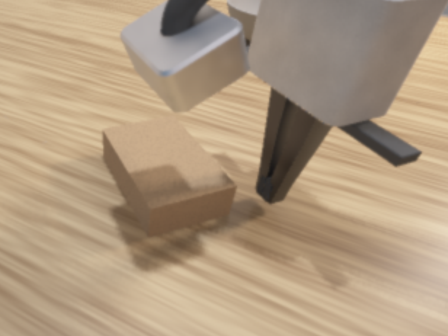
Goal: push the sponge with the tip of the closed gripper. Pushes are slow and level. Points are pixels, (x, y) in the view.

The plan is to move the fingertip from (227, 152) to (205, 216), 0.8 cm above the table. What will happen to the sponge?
It slides, and turns clockwise by about 25° (seen from above).
